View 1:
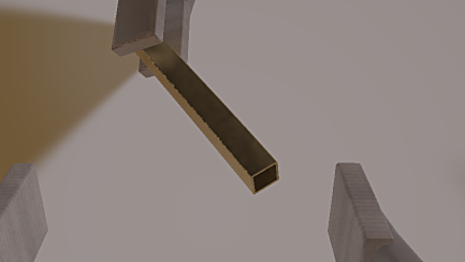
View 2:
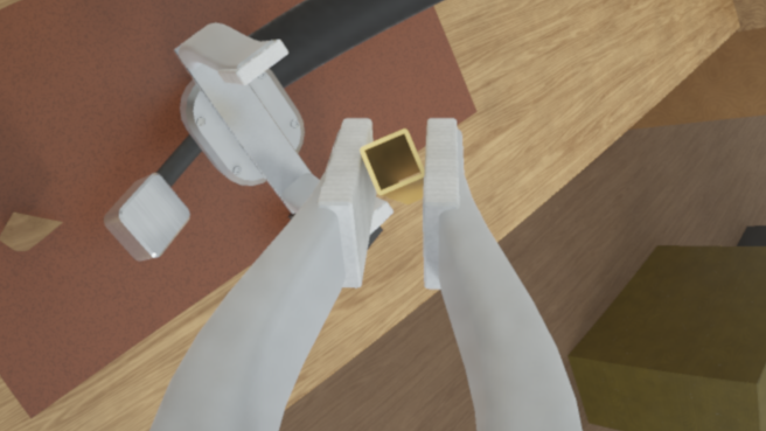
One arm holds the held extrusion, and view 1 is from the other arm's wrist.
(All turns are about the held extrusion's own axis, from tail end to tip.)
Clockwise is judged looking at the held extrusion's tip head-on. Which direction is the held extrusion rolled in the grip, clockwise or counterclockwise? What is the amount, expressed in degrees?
Clockwise, 23°
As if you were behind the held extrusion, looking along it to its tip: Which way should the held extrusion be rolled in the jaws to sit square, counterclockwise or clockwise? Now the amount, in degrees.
Clockwise, 23°
